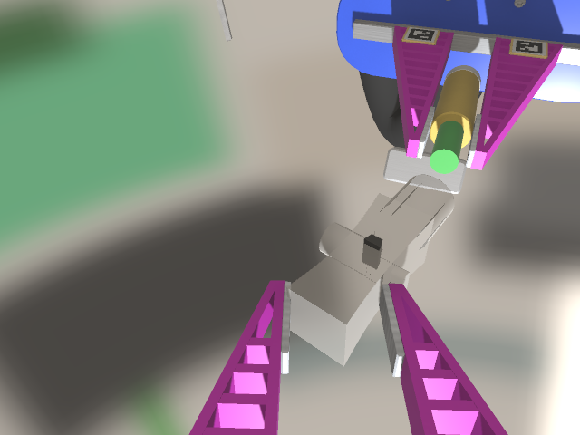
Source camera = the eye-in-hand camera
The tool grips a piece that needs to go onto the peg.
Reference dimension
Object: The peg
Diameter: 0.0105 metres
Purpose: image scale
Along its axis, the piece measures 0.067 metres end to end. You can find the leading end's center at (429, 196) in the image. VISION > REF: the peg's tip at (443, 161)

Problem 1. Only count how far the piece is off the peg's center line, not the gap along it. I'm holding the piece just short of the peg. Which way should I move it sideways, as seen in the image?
Right.
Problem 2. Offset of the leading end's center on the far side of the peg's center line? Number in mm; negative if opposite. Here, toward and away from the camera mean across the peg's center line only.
3.3
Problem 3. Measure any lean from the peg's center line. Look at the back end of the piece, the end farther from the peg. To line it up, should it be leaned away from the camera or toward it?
Toward it
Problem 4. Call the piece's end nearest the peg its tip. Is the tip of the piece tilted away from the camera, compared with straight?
No
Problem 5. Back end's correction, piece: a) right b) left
a
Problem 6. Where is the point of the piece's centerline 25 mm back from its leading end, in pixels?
(393, 238)
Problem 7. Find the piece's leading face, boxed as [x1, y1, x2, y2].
[406, 174, 454, 217]
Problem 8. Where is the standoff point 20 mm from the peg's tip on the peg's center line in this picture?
(437, 188)
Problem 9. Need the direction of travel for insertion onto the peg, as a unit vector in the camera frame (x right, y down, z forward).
[0.35, -0.55, 0.75]
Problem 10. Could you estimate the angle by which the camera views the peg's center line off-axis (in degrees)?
28
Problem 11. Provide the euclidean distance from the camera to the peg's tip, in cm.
19.0 cm
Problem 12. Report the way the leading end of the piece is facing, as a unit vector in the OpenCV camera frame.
[0.63, -0.56, 0.54]
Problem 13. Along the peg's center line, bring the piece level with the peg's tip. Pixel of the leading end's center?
(437, 168)
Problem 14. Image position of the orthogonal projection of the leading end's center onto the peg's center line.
(437, 189)
